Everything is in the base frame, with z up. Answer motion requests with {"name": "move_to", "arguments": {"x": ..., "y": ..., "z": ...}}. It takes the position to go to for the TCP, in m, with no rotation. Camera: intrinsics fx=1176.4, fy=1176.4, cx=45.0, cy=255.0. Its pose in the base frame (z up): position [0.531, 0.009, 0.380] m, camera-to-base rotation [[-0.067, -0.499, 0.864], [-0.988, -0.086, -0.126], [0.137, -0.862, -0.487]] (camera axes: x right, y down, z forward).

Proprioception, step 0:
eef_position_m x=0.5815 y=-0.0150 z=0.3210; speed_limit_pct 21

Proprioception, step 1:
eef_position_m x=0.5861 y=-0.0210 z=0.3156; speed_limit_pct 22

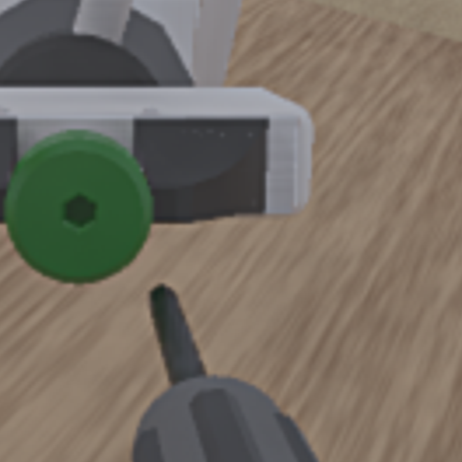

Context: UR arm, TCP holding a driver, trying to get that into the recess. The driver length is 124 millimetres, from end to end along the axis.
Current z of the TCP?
0.3156
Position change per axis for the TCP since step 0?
x=0.0046 y=-0.0060 z=-0.0054
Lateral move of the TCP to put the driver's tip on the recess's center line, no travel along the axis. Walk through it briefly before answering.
Now at x=0.5861 y=-0.0210 z=0.3156
Move by x=0.0046 y=0.0145 z=0.0093
x: 0.5861 + 0.0046 = 0.5907
y: -0.0210 + 0.0145 = -0.0065
z: 0.3156 + 0.0093 = 0.3249
Final answer: {"name": "move_to", "arguments": {"x": 0.5907, "y": -0.0065, "z": 0.3249}}
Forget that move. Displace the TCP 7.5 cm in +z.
{"name": "move_to", "arguments": {"x": 0.5861, "y": -0.0210, "z": 0.3906}}
